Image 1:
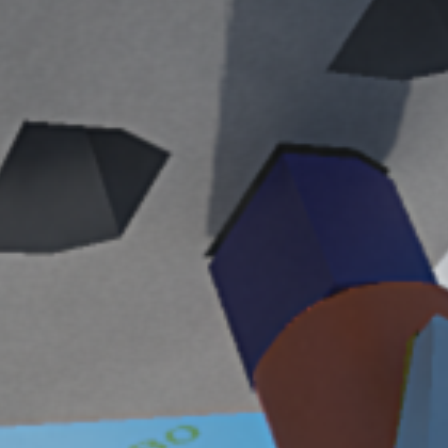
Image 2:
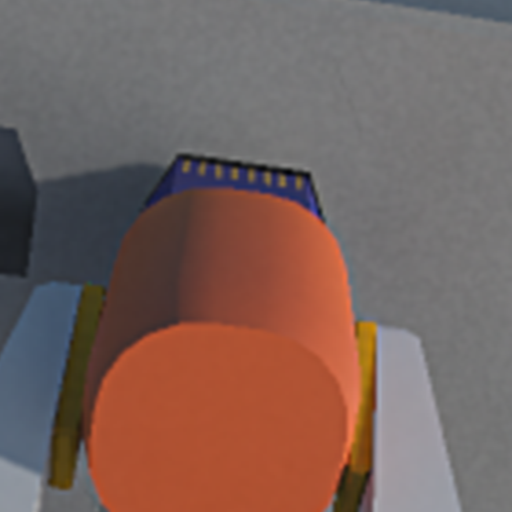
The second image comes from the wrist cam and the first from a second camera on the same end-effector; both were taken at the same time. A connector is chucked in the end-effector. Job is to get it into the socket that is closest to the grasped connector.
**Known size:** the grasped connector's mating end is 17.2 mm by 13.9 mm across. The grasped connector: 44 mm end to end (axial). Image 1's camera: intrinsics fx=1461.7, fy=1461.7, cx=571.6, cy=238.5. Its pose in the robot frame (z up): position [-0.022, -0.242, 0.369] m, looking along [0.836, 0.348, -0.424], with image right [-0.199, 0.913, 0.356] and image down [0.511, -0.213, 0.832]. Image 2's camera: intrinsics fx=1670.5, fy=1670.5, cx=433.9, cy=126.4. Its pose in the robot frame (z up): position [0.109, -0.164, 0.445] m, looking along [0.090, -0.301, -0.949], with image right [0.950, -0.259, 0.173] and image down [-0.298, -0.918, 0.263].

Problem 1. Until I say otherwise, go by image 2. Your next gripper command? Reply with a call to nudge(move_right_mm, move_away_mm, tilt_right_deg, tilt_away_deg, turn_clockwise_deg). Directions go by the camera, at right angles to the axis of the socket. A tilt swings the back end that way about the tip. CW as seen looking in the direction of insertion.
nudge(0.1, -0.1, 0, 0, 0)
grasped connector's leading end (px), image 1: (305, 212)
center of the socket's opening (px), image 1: (302, 205)
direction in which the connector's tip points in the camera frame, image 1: [-0.40, -0.79, 0.47]
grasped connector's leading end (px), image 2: (232, 238)
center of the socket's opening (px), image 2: (233, 233)
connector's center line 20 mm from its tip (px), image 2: (227, 315)
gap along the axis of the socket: 1 mm
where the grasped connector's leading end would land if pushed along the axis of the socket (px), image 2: (232, 235)
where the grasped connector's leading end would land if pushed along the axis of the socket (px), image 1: (302, 204)
